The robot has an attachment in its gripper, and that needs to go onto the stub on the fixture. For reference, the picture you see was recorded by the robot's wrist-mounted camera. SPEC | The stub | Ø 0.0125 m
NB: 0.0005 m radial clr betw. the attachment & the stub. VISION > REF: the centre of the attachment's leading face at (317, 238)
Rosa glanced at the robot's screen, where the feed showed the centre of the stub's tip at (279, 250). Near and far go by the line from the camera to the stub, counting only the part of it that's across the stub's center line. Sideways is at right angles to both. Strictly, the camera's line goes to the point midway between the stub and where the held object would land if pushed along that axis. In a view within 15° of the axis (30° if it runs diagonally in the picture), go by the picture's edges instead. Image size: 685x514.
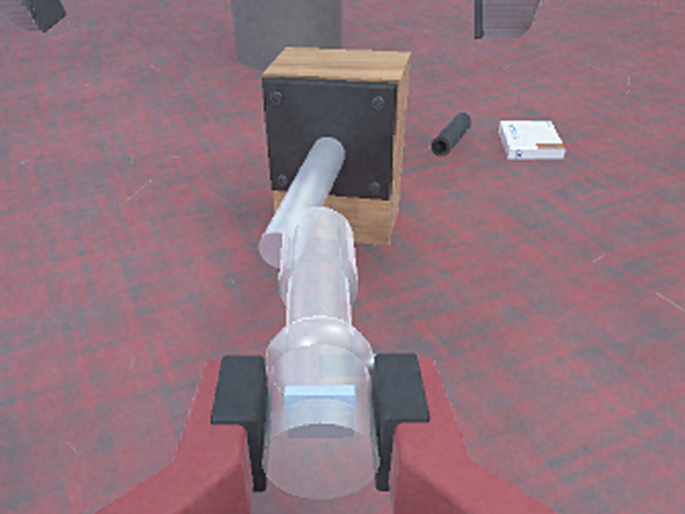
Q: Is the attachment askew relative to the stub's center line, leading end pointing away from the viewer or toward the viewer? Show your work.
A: Leading end at (317, 238)
50 mm back along its center line: (319, 359)
If it were straight, that would be at (262, 365)
The difference has a component of 24.7 px toward the viewer
At about 3.31 px/mm, that's 24.7 / 3.31 = 7.5 mm
Its tail end leans asin(7.5 / 50) = 9° that way, so its leading end points away from the viewer
So: Away
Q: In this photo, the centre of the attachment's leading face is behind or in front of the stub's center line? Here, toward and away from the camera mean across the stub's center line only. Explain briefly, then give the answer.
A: Leading end at (317, 238), stub at (279, 250)
Gap along the axis ≈ 5.0 mm
Pushed straight on, it lands at (321, 229)
Its miss has a component of 38.3 px toward the viewer
Scale that way ≈ 2.91 px/mm
Offset = 38.3 / 2.91 = 13.2 mm
So: In front
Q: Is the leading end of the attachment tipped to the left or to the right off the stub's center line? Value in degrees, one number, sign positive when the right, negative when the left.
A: -11
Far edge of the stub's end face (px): (272, 266)
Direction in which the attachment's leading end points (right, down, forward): [0.00, -0.65, 0.76]
